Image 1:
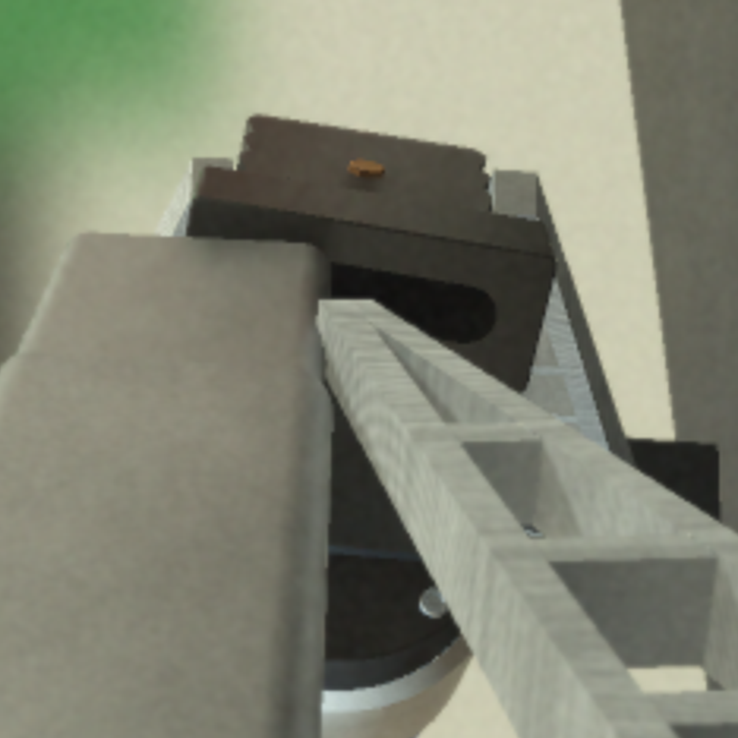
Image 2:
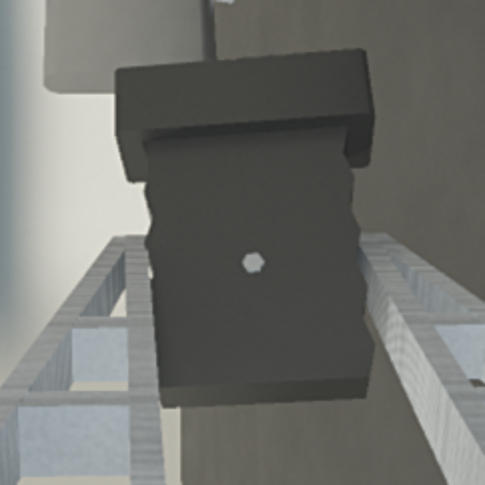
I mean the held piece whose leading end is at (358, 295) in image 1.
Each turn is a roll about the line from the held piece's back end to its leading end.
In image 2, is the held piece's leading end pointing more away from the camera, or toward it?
away

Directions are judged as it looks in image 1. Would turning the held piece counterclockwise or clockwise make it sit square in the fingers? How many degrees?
7 deg counterclockwise

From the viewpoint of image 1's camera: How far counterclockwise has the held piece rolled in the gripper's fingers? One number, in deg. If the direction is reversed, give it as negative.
-7
